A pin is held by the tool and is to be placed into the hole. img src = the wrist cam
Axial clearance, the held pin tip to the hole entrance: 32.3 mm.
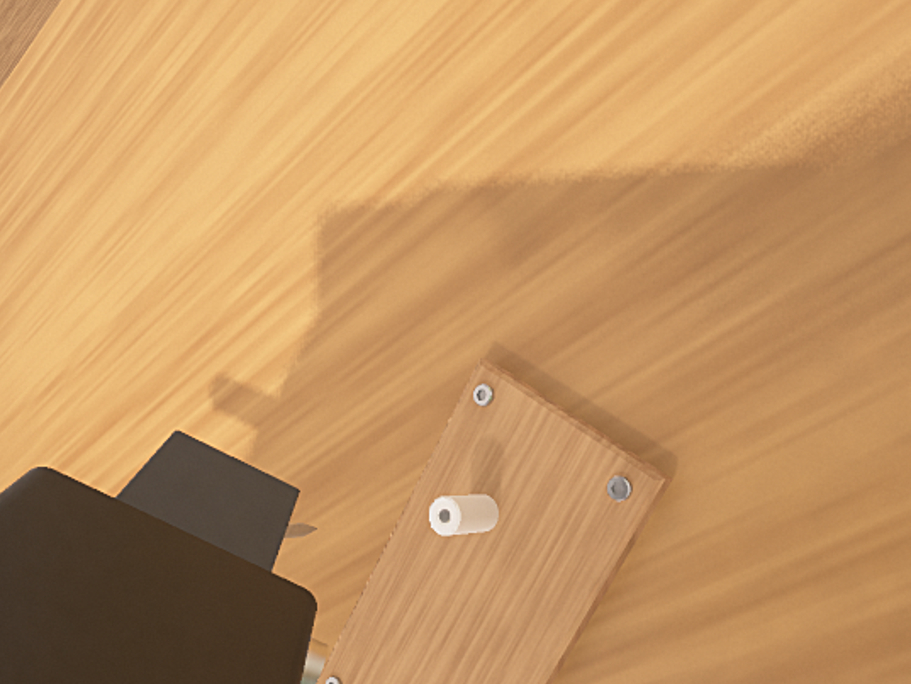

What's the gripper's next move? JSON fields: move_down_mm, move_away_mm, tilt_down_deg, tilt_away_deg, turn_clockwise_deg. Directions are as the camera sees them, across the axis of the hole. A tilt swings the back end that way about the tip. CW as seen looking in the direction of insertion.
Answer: {"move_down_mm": -0.5, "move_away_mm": -0.2, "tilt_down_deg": 0, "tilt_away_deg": 0, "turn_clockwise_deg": 0}

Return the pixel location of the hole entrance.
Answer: [443, 515]

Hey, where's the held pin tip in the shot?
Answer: [316, 528]

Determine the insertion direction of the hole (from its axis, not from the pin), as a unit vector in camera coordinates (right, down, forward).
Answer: [0.61, 0.09, 0.78]

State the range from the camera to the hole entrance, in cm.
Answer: 15.4 cm

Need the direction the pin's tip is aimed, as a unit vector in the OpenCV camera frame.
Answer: [0.61, 0.09, 0.78]

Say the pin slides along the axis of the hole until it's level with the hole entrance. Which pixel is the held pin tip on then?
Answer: [442, 518]
